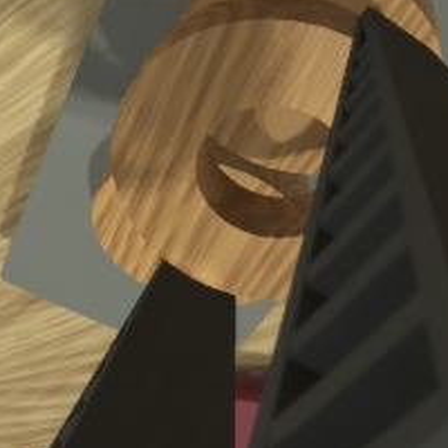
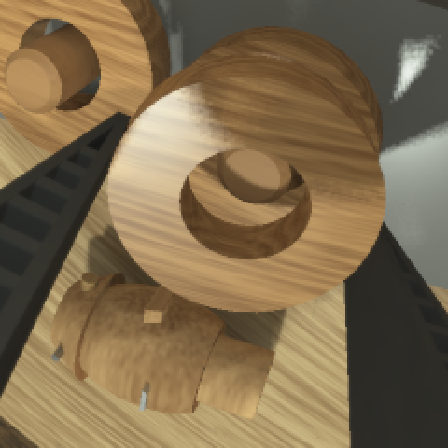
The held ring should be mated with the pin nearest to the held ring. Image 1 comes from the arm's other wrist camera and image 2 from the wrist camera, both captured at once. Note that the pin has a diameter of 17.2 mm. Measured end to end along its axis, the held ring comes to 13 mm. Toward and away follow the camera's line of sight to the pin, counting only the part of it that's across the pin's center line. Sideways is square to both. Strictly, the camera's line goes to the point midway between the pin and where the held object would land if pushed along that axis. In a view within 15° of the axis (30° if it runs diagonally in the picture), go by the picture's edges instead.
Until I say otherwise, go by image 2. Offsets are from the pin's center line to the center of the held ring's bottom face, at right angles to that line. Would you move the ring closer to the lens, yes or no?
No

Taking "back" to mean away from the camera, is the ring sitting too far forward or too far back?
too far forward

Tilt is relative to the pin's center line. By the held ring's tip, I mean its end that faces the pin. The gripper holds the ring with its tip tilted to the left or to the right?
The tip is tilted to the left.

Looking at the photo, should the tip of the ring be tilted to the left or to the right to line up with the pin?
To the right.

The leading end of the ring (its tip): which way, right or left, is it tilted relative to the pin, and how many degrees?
Left, 11°

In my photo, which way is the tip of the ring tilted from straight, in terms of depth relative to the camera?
Away from the camera

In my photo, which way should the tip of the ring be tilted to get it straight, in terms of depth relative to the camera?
Toward the camera

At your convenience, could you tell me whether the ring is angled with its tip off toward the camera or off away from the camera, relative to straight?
Away
